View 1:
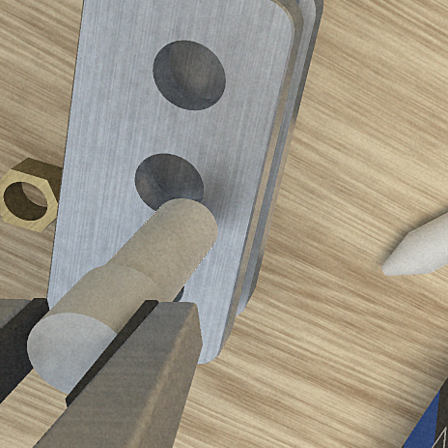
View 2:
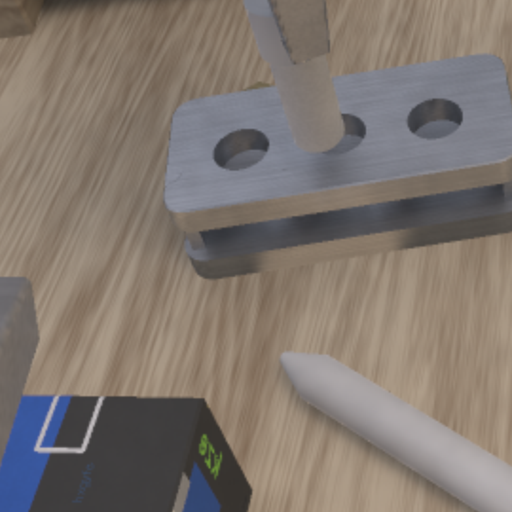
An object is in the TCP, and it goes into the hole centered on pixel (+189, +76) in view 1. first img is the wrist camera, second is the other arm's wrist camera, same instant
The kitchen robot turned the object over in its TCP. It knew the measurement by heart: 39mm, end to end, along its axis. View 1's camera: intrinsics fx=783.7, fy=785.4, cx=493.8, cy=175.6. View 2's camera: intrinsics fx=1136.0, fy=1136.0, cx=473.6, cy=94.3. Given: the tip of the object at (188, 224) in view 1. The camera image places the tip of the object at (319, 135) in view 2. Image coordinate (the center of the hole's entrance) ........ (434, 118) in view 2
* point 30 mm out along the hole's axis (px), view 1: (109, 136)
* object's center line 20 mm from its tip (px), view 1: (139, 282)
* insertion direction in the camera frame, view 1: [0.01, -0.39, 0.92]
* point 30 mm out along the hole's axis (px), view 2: (415, 15)
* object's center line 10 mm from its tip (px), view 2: (309, 102)
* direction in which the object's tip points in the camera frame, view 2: [0.11, 0.71, 0.69]
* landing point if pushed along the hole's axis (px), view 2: (326, 156)
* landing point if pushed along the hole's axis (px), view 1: (201, 208)
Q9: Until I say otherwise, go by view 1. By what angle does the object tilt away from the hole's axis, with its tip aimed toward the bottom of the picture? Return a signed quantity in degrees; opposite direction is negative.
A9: 0
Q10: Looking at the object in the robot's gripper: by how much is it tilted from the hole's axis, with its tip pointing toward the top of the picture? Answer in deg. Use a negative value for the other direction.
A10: 0
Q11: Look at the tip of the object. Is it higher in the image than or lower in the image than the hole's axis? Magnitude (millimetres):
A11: 25.1 mm lower
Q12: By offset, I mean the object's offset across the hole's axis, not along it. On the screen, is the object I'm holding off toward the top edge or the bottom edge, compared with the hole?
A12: bottom
